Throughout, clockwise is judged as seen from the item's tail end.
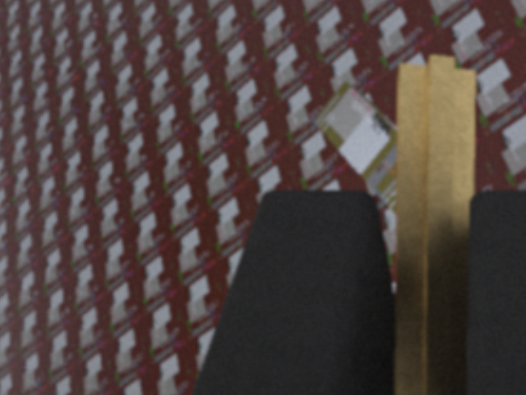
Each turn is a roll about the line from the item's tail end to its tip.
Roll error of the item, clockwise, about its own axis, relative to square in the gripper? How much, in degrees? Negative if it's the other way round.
13
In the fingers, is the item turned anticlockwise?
no
